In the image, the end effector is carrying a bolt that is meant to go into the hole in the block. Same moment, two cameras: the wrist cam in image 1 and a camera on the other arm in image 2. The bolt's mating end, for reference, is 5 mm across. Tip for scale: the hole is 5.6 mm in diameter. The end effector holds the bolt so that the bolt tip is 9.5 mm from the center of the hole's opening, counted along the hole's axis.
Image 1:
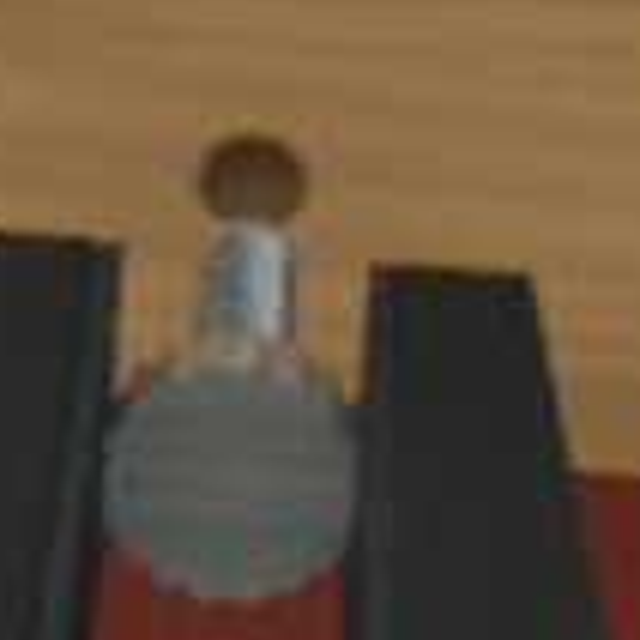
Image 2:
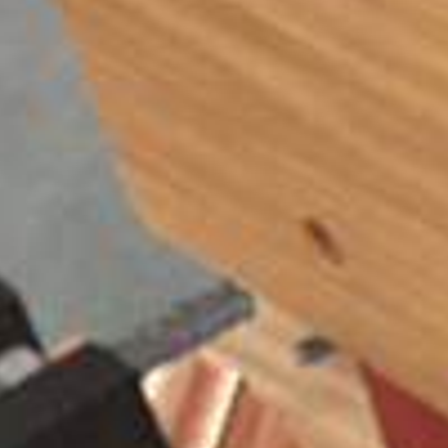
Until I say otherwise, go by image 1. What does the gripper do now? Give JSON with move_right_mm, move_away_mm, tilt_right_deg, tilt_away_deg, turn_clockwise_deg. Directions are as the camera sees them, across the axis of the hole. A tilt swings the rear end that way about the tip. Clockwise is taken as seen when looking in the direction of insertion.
{"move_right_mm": -0.1, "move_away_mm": 0.2, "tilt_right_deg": 0, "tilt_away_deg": 0, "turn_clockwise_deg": 0}

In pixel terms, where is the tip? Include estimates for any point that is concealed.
(249, 263)

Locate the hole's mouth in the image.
(252, 191)

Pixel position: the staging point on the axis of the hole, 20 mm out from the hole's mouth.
(239, 358)

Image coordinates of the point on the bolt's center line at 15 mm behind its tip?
(237, 398)

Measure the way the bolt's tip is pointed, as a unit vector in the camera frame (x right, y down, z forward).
[0.08, -0.36, 0.93]

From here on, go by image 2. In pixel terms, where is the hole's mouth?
(323, 247)

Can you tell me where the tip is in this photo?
(241, 294)

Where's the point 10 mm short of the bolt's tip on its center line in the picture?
(150, 347)

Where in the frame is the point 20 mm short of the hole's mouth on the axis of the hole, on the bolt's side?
(145, 350)

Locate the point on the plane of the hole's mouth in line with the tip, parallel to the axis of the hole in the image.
(323, 246)

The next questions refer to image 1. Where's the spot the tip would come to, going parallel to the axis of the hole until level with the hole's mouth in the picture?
(254, 188)

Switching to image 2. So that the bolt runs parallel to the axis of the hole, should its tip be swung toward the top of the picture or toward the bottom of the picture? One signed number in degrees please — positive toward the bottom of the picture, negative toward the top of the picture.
0

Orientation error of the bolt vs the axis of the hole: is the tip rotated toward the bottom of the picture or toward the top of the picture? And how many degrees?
0 degrees
